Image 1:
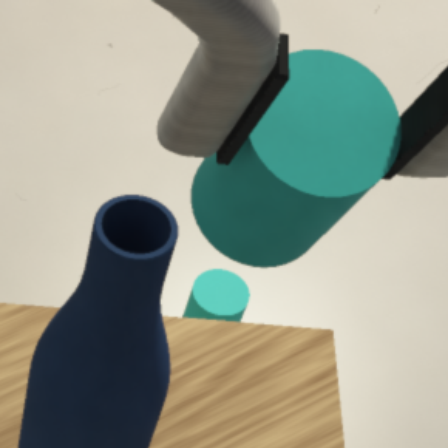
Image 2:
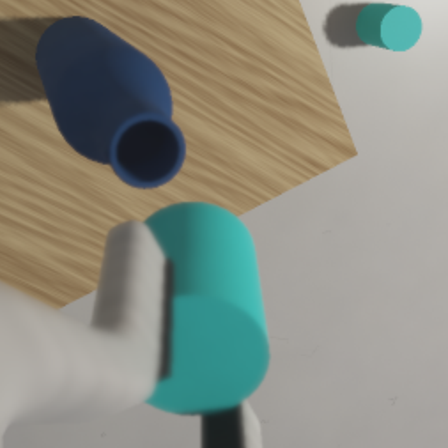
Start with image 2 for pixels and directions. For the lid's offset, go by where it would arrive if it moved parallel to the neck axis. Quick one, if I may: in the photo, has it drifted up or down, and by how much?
Down, 12.4 mm
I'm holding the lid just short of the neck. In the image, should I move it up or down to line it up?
up
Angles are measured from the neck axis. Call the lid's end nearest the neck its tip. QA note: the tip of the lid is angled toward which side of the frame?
Right
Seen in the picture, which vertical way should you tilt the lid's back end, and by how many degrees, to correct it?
Up, 11°
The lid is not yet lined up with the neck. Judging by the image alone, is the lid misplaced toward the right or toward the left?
Toward the right
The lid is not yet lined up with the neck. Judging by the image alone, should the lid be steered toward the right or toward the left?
Toward the left
